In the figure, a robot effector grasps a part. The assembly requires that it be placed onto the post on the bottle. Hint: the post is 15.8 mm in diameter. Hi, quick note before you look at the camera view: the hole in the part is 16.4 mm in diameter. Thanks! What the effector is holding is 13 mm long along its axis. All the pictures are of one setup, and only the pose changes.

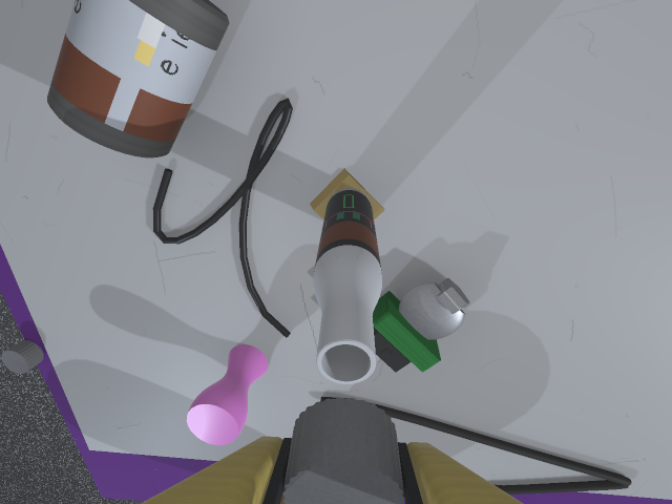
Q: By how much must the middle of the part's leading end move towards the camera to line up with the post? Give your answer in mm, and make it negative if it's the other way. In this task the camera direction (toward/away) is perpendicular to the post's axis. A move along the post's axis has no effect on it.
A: 0.0
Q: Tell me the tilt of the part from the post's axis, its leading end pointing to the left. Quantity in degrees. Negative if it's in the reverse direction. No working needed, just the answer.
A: 0
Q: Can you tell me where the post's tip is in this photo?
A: (346, 363)
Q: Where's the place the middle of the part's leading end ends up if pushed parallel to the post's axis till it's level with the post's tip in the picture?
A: (346, 363)

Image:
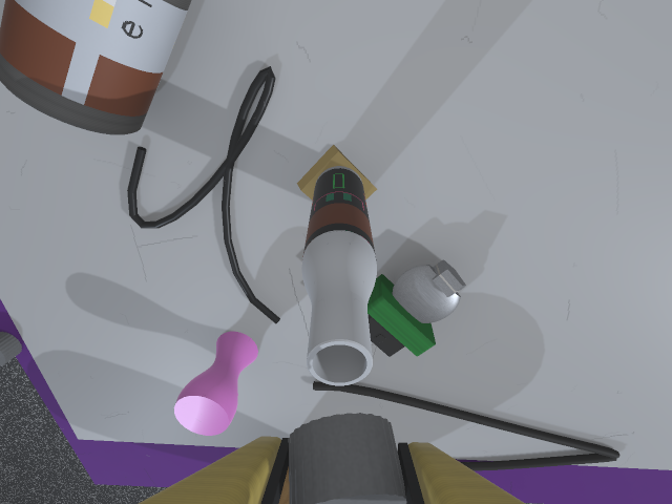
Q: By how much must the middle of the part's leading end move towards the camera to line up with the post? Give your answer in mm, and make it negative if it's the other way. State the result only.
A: 4.7
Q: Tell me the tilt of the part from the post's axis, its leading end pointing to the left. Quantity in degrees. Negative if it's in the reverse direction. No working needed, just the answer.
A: 7
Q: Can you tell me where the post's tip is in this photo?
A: (339, 364)
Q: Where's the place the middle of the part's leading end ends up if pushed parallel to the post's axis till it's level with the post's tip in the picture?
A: (340, 378)

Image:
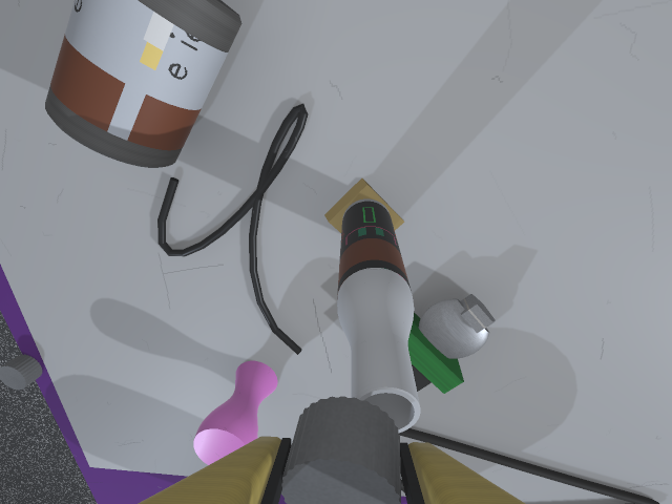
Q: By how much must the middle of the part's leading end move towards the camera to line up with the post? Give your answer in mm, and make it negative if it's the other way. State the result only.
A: -2.1
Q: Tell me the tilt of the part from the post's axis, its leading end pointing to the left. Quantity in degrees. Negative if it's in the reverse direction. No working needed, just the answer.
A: -6
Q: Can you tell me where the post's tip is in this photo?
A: (385, 413)
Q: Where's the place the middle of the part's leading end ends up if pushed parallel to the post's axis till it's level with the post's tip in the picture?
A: (348, 407)
